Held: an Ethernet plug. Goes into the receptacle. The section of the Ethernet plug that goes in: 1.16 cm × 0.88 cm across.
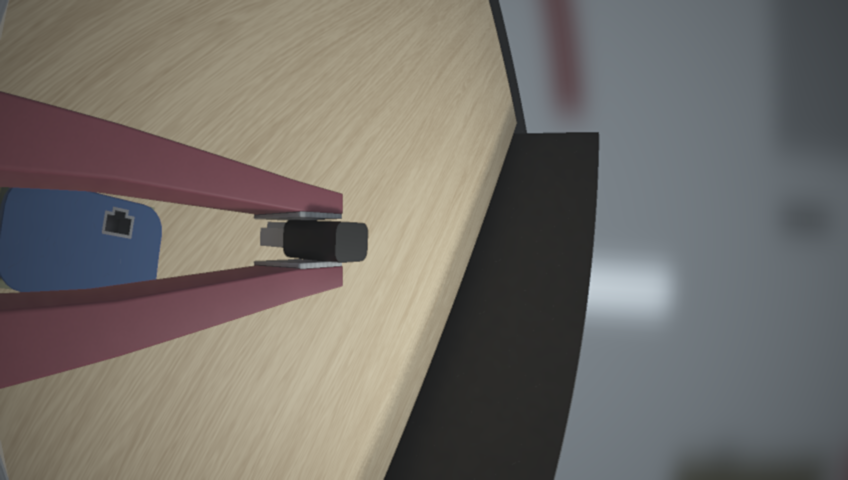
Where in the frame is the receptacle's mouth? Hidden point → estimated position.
(118, 224)

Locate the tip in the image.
(271, 236)

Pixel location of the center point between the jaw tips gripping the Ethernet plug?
(317, 240)

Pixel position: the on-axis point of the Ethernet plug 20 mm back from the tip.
(310, 239)

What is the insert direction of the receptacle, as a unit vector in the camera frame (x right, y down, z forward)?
[-0.90, -0.04, 0.44]

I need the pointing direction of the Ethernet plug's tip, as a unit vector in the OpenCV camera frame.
[-0.89, -0.05, 0.45]

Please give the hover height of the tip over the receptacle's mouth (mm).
57 mm

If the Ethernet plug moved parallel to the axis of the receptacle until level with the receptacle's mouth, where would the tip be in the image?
(192, 232)

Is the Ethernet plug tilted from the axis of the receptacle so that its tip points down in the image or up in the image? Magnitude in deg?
0°

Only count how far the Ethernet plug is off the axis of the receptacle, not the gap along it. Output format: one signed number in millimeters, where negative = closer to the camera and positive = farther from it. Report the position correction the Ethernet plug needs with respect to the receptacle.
-39

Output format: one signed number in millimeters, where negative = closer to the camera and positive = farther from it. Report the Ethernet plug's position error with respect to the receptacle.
39

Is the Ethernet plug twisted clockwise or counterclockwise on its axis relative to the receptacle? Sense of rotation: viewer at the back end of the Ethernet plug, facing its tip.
Counterclockwise

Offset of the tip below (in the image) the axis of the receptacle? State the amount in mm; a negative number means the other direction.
1
